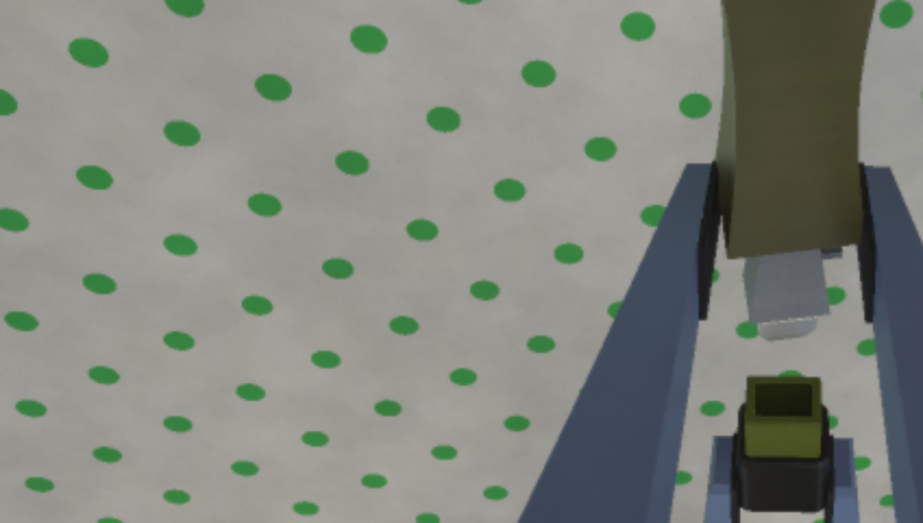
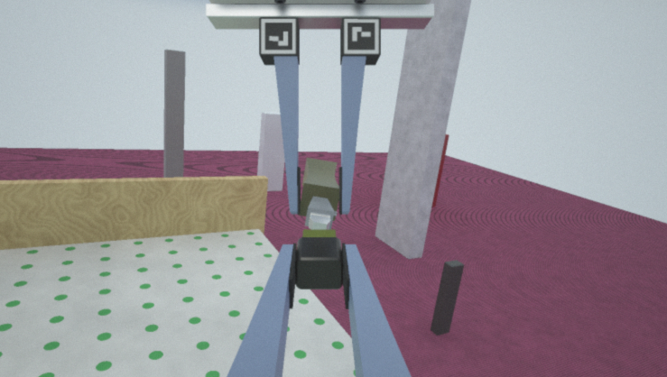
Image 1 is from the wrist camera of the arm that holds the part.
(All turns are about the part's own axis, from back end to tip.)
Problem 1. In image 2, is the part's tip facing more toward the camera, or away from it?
toward

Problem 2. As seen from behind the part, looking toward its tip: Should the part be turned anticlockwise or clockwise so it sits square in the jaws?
clockwise

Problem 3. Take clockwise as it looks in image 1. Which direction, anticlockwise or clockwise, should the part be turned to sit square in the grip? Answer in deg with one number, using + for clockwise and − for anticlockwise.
+10

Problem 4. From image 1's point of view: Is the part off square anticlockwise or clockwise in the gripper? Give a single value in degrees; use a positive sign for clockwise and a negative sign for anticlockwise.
-10
